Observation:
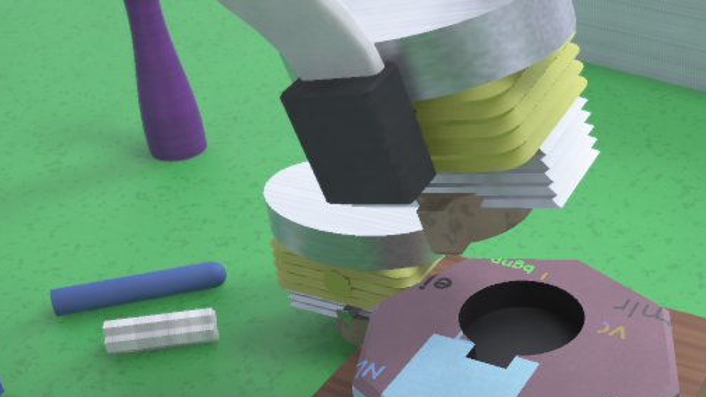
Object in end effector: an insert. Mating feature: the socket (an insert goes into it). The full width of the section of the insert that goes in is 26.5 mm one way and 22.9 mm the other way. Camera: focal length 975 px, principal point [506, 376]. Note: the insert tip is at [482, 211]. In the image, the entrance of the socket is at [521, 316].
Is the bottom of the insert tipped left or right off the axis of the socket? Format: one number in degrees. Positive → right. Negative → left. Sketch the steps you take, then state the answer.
Bottom at [482, 211]
30 mm back along its center line: [433, 66]
If it were straight, that would be at [476, 60]
The difference has a component of 43.4 px left
At about 5.72 px/mm, that's 43.4 / 5.72 = 7.6 mm
Its upper end leans asin(7.6 / 30) = 15° that way, so its bottom points right
So: 15

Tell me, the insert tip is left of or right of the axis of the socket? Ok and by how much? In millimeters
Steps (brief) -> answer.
Bottom at [482, 211], socket at [521, 316]
Gap along the axis ≈ 21.1 mm
Pushed straight in, it lands at [485, 300]
Its miss has a component of 35.6 px left
Scale that way ≈ 4.86 px/mm
Offset = 35.6 / 4.86 = 7.3 mm
So: Left, 7.3 mm

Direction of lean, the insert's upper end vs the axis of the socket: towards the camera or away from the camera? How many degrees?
Away, 1°

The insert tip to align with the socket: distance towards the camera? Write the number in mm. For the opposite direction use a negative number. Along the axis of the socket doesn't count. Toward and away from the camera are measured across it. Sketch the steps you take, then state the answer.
Bottom at [482, 211], socket at [521, 316]
Gap along the axis ≈ 21.1 mm
Pushed straight in, it lands at [485, 300]
Its miss has a component of 17.0 px away from the camera
Scale that way ≈ 2.86 px/mm
Offset = 17.0 / 2.86 = 5.9 mm
So: 5.9

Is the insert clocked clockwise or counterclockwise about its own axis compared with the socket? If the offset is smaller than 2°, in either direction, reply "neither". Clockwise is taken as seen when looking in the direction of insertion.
neither

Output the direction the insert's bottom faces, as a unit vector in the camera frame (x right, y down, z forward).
[0.27, 0.74, 0.61]

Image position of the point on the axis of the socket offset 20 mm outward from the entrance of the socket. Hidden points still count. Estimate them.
[520, 231]

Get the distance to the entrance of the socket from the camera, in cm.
19.9 cm
